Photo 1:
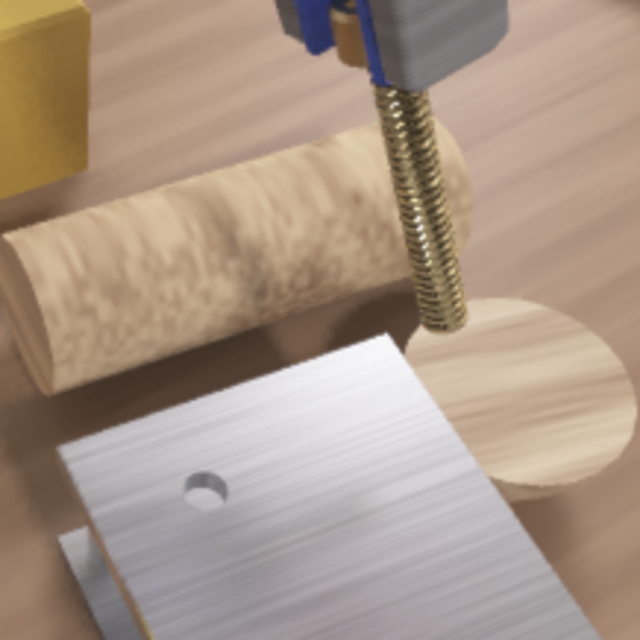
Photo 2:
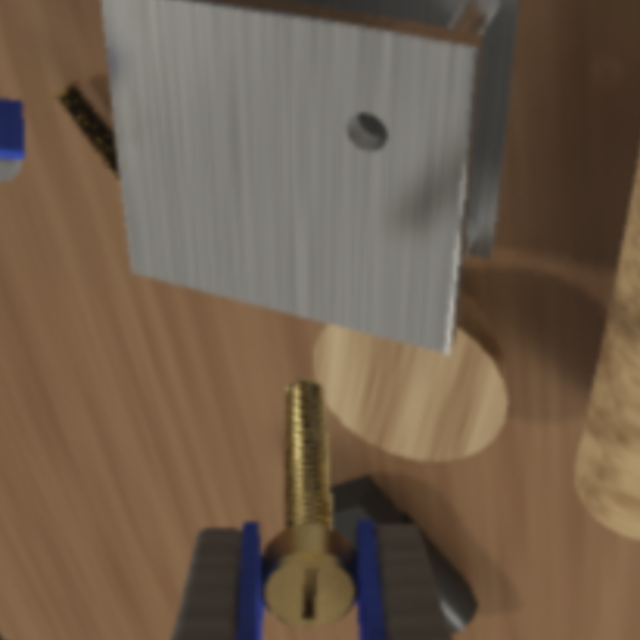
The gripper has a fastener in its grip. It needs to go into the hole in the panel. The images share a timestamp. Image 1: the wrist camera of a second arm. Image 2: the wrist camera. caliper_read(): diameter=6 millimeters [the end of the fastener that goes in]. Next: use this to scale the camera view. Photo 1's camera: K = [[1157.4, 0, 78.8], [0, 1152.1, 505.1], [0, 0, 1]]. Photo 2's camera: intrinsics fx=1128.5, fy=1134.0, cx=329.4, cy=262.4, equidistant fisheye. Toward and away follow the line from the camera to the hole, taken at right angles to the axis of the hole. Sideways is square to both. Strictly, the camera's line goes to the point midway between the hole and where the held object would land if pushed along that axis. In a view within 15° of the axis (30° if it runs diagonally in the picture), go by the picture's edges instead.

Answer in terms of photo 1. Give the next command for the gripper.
Swing the fastener's rear end 26 degrees right and 7 degrees towards the camera, pivoting on its tip. Move the fastener 2.36 cm left and 2.16 cm towards the camera. Then guide it straight in.
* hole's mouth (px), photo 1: (205, 490)
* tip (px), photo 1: (445, 321)
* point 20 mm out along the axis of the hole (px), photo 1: (221, 409)
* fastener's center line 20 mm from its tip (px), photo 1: (420, 192)
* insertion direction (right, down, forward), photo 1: [-0.01, 0.51, 0.86]
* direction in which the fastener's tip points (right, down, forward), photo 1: [0.36, 0.67, 0.65]
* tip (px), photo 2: (305, 394)
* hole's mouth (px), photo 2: (367, 132)
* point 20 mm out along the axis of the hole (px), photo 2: (317, 204)
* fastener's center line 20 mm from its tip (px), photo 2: (306, 470)
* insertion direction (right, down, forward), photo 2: [0.36, -0.57, 0.74]
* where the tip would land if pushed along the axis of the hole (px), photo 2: (358, 300)
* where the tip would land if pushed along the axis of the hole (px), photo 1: (400, 423)
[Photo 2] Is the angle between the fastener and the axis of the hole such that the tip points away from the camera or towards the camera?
away
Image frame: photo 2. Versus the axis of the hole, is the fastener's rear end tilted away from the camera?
no
